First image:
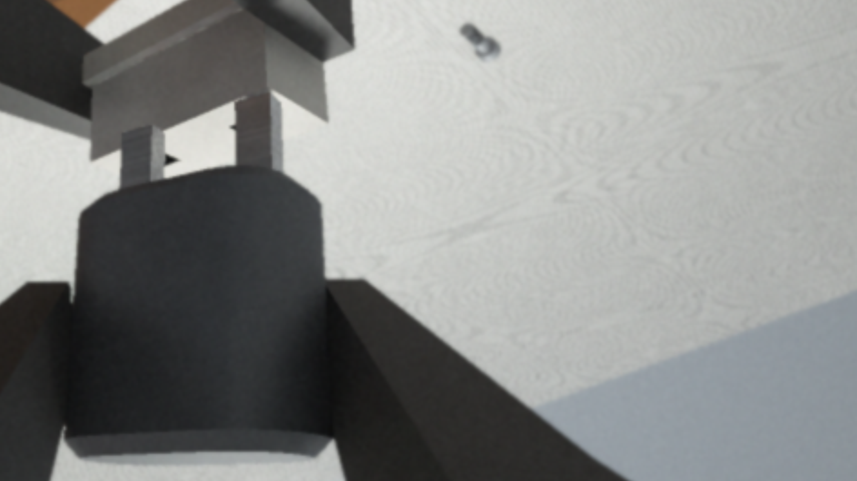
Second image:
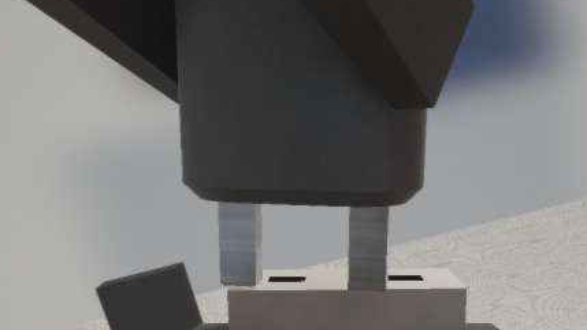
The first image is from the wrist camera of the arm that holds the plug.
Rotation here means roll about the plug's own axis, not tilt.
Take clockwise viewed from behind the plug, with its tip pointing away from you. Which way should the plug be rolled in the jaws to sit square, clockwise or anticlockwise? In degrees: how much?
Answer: clockwise, 31.2°
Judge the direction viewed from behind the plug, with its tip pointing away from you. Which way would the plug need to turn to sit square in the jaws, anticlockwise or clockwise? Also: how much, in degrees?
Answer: clockwise, 31.2°
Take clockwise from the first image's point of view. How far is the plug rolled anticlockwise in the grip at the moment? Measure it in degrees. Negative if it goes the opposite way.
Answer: 31.2
